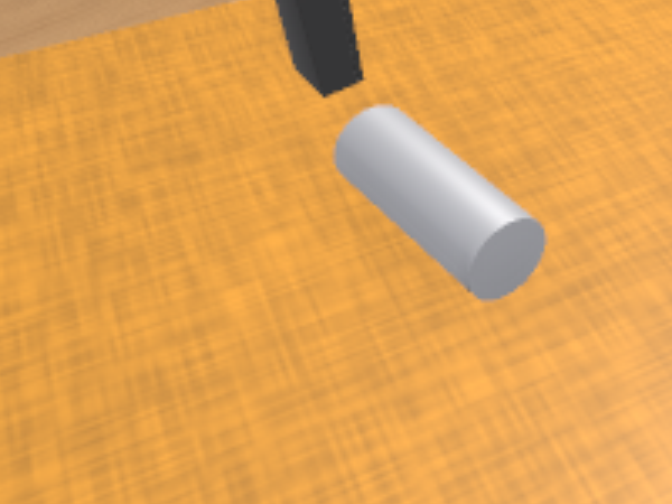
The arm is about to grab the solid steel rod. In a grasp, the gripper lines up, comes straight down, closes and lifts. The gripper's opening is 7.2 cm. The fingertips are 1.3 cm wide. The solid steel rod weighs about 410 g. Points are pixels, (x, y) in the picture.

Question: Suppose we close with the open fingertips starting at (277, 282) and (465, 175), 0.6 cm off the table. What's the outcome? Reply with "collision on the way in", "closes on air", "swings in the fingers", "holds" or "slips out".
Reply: holds
